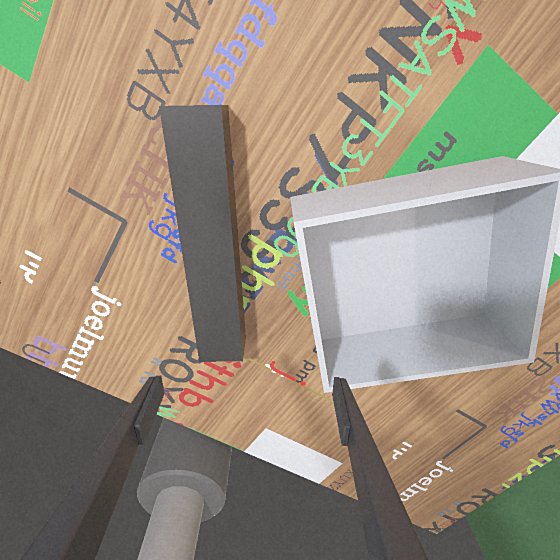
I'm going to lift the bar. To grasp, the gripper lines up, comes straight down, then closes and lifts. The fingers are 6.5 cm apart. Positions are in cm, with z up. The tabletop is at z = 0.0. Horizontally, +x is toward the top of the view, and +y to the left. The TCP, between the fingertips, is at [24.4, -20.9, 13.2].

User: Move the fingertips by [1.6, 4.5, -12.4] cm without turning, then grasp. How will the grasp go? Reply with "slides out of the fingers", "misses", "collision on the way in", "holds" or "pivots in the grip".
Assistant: holds

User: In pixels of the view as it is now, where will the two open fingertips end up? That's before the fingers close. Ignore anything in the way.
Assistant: [148, 235] and [243, 236]

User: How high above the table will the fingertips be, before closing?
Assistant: 0.8 cm

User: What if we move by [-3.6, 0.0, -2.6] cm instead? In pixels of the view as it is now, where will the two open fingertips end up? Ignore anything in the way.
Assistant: [189, 400] and [320, 401]

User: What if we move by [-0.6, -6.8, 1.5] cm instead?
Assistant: [346, 426] and [528, 427]

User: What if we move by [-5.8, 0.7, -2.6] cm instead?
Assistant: [180, 431] and [304, 432]

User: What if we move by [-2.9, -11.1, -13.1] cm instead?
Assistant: [366, 287] and [450, 288]

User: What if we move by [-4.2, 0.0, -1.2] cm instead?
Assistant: [185, 433] and [322, 433]

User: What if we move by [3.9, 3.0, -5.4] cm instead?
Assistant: [121, 238] and [259, 240]

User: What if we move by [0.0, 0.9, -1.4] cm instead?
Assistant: [152, 359] and [307, 361]
